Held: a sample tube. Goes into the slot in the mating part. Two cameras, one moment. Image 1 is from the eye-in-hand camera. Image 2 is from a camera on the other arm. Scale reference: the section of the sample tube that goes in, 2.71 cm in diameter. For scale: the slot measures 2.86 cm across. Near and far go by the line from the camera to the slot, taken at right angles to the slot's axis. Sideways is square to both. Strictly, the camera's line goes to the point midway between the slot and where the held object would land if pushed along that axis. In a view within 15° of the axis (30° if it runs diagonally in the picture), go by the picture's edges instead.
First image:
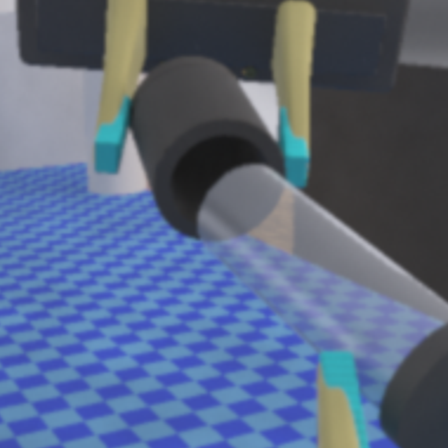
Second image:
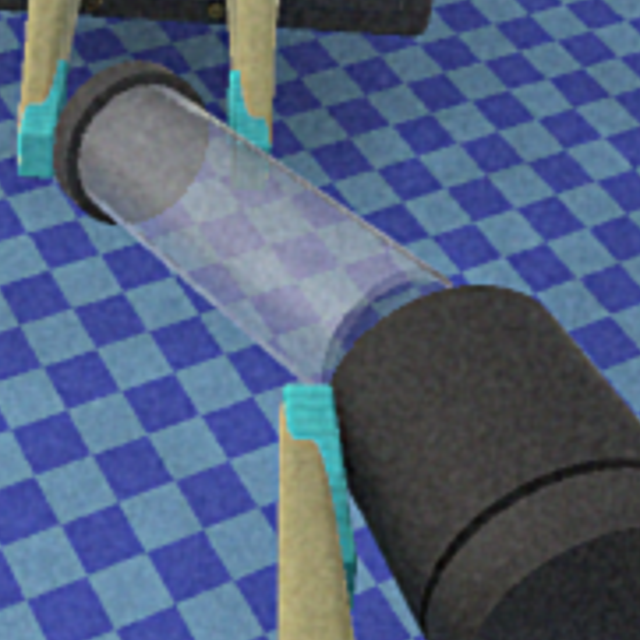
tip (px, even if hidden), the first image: (239, 210)
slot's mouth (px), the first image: (220, 183)
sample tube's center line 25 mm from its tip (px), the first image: (292, 255)
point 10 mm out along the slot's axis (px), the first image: (228, 200)
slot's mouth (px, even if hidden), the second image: (444, 393)
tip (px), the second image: (396, 348)
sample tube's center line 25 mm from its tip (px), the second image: (302, 276)
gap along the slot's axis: 1.39 cm
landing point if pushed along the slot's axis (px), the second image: (429, 401)
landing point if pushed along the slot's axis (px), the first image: (228, 186)
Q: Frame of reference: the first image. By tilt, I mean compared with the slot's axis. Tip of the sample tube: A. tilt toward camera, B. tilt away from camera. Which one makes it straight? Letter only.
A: B
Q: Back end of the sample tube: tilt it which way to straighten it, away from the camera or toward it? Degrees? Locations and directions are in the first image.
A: Toward the camera, 9°
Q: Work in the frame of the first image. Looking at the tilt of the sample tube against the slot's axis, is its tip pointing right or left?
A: left
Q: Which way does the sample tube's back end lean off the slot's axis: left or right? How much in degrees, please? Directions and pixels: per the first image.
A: 16° right
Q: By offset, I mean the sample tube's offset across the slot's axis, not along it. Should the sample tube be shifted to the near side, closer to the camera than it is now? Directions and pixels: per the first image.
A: Yes
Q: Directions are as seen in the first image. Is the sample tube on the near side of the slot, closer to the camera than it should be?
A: No
